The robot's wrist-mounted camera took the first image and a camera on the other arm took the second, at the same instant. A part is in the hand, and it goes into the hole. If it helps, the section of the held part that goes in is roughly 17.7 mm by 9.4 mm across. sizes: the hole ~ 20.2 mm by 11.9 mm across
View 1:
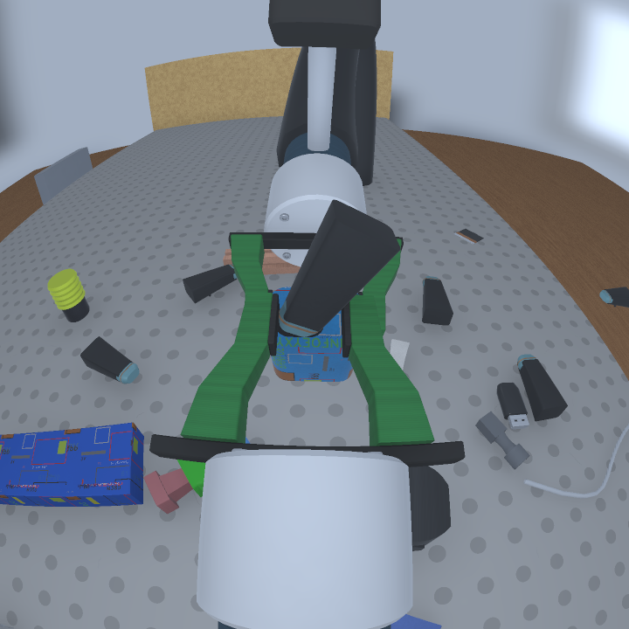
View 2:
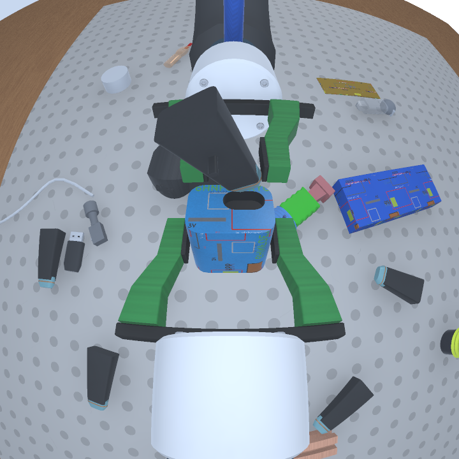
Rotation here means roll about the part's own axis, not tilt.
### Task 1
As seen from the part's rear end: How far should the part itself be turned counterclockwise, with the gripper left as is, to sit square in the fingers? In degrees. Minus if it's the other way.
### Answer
-4
